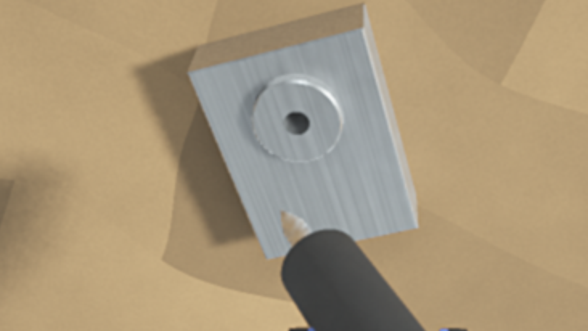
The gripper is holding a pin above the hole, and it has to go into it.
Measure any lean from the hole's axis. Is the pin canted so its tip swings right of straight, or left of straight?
Left
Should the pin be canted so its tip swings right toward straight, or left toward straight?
Right
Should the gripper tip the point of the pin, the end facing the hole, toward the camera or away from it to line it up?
Toward the camera
